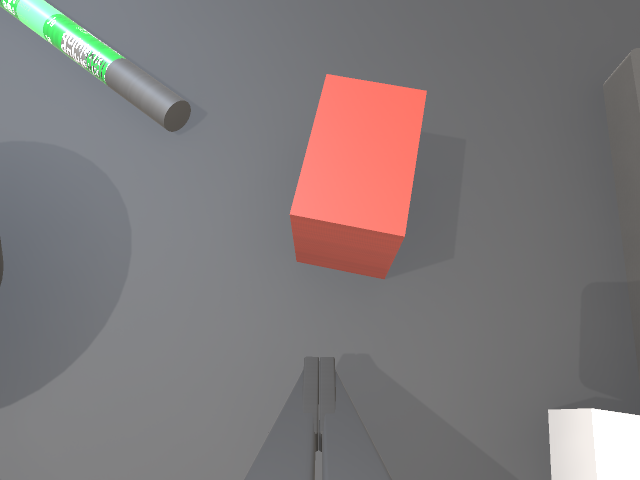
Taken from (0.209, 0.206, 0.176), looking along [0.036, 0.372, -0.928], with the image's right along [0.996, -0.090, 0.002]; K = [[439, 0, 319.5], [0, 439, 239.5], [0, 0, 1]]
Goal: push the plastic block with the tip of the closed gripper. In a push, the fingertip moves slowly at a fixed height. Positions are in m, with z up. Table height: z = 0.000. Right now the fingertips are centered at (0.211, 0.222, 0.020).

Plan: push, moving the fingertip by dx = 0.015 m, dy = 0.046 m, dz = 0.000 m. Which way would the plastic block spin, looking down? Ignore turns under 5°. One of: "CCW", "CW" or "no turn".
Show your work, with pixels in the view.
The push goes from (319, 365) to (346, 238).
In the view, it goes mostly up.
The center of mass is at (357, 182). Projected to the push's height, it's at (356, 186).
The push's line passes through the center of mass.
Pushing up, through the center of mass, slides it with almost no turn.
Answer: no turn

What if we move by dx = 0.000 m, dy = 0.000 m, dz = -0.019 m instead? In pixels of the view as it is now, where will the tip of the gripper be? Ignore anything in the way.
(319, 370)
